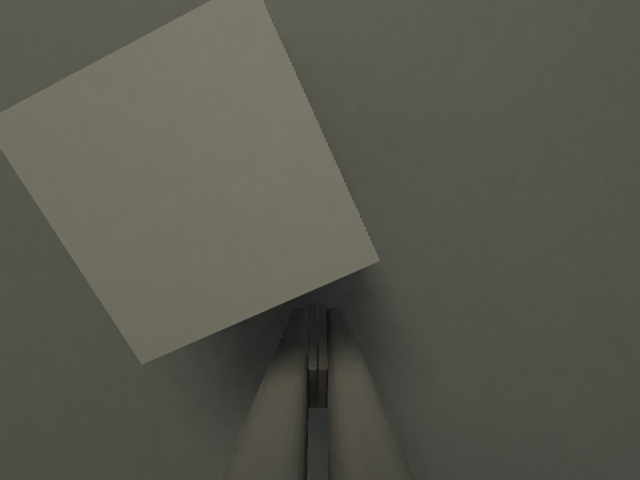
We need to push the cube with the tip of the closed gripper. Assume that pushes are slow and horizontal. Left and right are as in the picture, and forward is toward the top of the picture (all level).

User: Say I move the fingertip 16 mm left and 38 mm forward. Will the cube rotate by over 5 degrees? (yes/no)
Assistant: no

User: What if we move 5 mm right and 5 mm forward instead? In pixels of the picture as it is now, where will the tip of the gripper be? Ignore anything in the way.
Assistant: (336, 309)

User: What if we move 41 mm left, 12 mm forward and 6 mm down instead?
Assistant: (180, 279)
